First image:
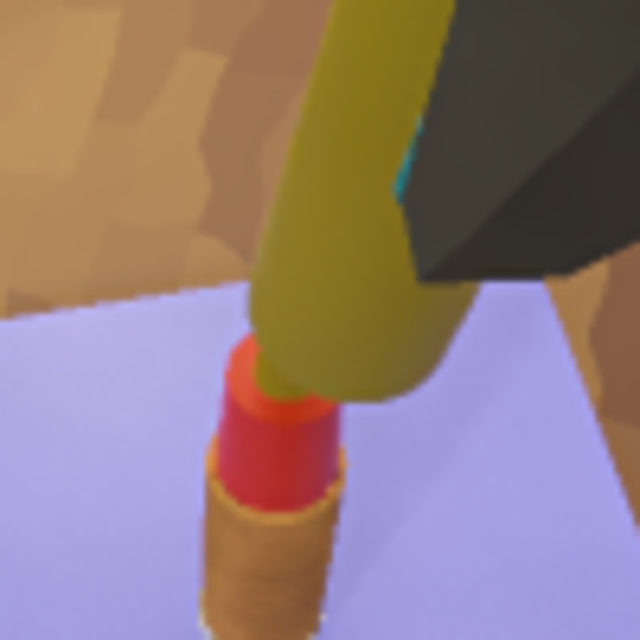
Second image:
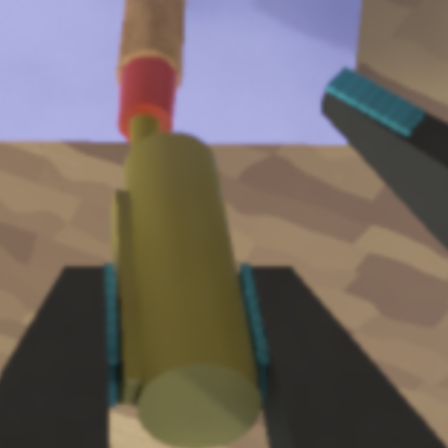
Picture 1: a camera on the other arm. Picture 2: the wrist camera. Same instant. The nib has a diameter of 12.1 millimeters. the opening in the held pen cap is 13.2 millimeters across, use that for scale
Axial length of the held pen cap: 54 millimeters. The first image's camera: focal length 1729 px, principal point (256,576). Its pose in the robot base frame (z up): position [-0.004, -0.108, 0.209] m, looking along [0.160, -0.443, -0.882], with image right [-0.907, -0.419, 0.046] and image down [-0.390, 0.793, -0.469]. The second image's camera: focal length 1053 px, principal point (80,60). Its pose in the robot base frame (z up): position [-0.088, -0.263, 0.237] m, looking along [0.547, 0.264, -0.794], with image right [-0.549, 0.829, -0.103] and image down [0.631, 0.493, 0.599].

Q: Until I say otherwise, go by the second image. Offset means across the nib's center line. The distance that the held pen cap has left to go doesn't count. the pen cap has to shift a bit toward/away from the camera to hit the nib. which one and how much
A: away, 3.4 mm
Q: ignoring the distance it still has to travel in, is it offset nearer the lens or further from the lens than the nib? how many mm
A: nearer the lens, 3.4 mm
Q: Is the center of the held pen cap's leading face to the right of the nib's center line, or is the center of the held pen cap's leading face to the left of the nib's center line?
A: right
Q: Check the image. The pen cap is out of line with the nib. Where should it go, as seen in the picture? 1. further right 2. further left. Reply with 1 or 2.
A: 2
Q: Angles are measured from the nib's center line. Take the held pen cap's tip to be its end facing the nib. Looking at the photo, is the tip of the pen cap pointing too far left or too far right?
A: It's pointing too far left.
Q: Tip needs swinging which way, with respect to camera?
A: Toward the camera.
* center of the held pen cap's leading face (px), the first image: (349,312)
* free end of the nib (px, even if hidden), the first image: (293,307)
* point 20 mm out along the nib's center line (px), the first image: (310,144)
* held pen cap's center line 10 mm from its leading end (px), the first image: (378,243)
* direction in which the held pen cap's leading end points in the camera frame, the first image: [-0.17, 0.39, 0.91]
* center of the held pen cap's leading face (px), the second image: (170,168)
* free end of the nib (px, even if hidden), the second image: (142,159)
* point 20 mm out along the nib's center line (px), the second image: (135,237)
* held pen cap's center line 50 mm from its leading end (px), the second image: (196,384)
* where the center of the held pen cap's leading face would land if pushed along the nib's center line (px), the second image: (171,147)
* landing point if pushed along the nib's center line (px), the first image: (342,354)
